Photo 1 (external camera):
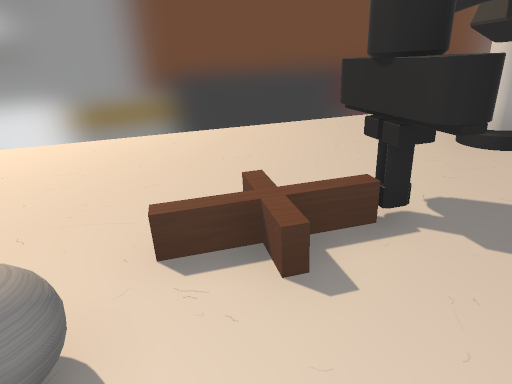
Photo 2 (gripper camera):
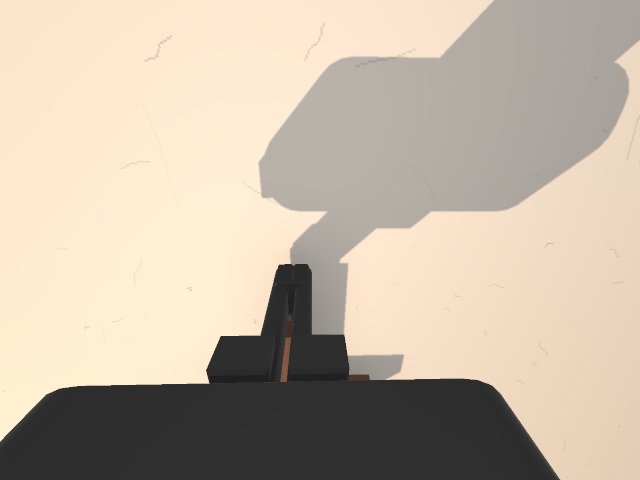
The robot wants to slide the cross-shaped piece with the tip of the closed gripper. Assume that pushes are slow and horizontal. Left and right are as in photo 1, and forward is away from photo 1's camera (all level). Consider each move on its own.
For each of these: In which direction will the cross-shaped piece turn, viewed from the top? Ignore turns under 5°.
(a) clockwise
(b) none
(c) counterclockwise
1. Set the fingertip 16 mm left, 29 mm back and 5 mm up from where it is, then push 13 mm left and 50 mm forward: c
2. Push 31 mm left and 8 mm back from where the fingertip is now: b
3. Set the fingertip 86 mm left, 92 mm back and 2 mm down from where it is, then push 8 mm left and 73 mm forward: b
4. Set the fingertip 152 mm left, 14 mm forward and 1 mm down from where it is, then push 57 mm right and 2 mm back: a
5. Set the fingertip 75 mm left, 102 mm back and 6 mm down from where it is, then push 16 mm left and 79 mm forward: b
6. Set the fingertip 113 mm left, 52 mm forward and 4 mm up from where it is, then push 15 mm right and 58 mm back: b
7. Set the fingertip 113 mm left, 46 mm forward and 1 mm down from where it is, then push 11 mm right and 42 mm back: b
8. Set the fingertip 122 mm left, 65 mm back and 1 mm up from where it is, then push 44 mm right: c
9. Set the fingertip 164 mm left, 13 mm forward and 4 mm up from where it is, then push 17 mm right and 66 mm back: c
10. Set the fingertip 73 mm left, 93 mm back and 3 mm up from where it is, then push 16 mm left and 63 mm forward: b
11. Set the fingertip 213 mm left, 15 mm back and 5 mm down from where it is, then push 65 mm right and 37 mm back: c
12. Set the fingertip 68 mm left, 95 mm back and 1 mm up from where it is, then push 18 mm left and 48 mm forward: b
